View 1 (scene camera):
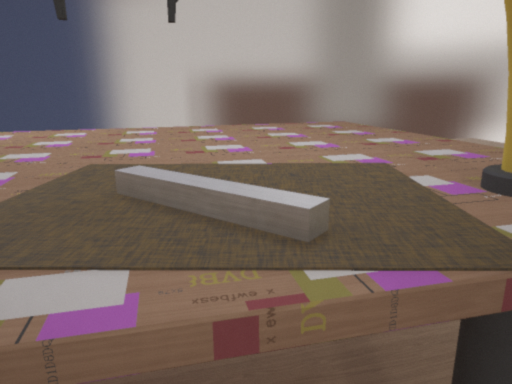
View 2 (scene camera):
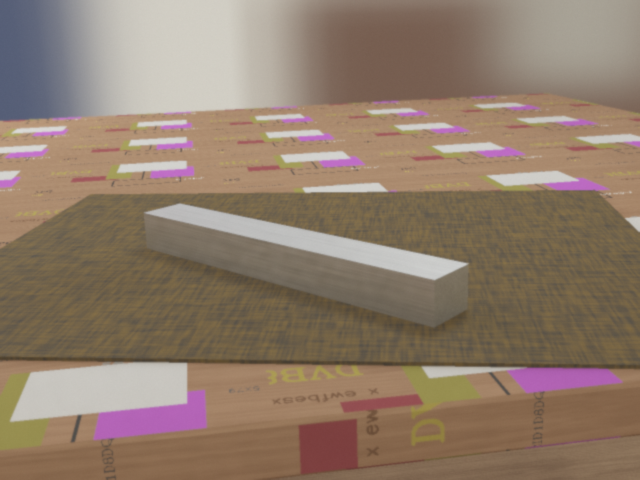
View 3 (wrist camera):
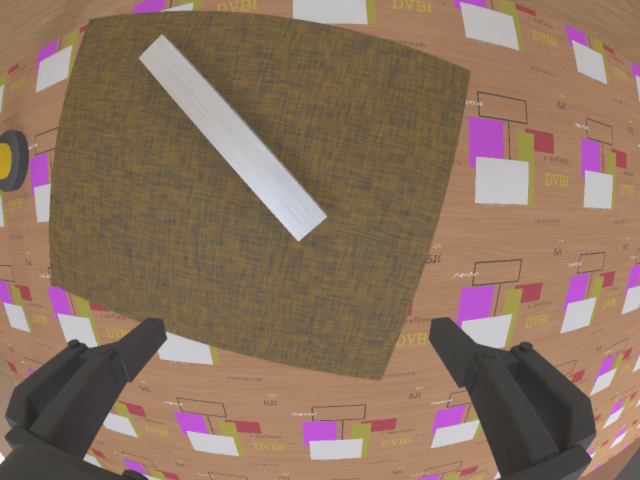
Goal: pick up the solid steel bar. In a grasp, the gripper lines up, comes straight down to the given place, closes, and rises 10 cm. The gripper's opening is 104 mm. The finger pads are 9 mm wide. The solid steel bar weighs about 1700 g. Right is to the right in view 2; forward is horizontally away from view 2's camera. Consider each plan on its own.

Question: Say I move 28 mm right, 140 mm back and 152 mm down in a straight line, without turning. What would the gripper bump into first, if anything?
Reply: Nothing

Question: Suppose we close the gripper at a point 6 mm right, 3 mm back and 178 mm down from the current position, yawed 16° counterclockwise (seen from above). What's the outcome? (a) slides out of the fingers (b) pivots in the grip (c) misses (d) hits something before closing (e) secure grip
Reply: a

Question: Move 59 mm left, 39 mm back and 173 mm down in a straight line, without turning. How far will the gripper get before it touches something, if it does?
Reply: About 171 mm
